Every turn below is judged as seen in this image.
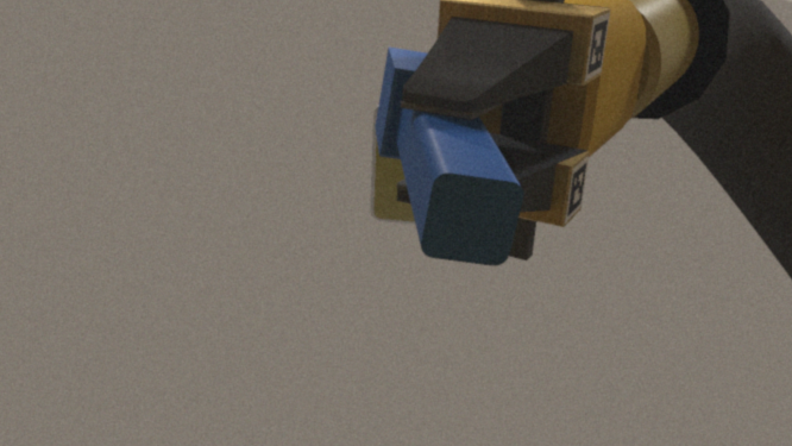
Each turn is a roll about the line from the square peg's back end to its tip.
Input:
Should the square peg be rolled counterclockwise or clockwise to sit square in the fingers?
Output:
counterclockwise

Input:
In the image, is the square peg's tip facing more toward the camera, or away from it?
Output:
toward

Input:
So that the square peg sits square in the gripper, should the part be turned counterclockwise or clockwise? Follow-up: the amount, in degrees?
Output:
counterclockwise, 7°
